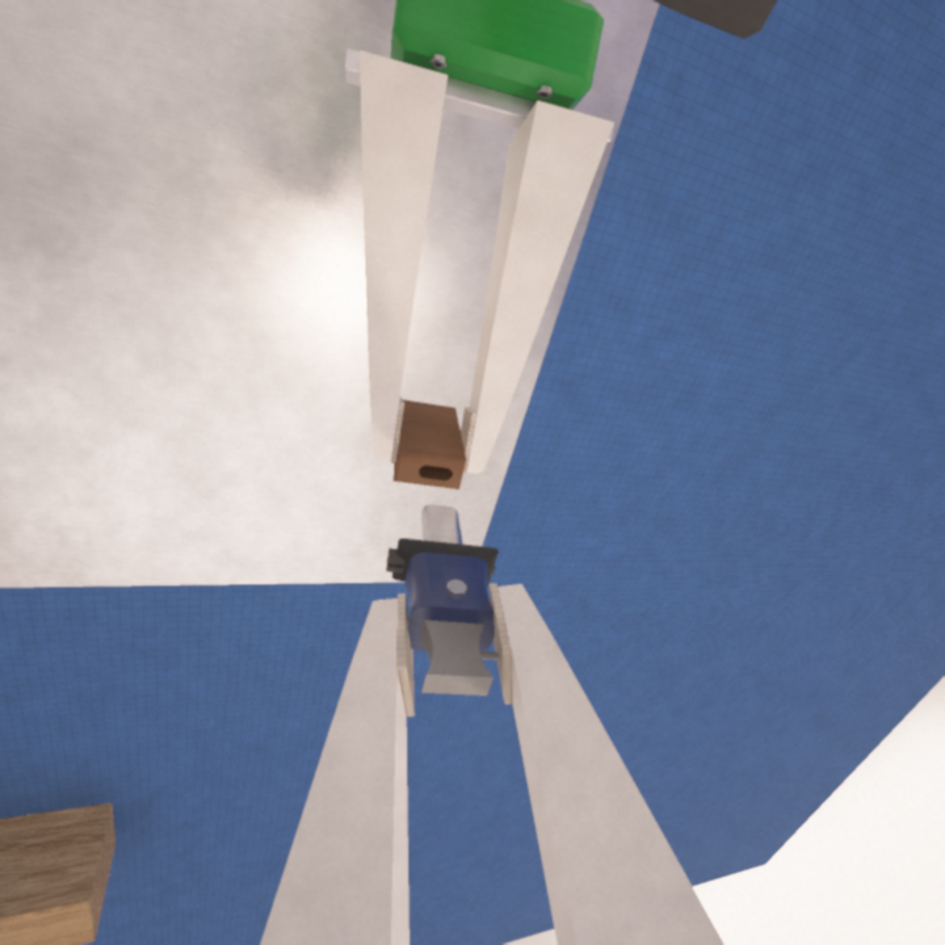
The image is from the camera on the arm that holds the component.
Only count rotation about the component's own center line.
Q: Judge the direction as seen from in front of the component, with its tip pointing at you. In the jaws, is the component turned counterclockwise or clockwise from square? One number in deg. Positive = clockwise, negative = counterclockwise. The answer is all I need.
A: -15.3

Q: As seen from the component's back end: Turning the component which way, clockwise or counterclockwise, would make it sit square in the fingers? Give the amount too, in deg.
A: counterclockwise, 15.3 deg

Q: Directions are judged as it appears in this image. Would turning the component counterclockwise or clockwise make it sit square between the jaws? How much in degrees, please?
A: counterclockwise, 15.3 deg
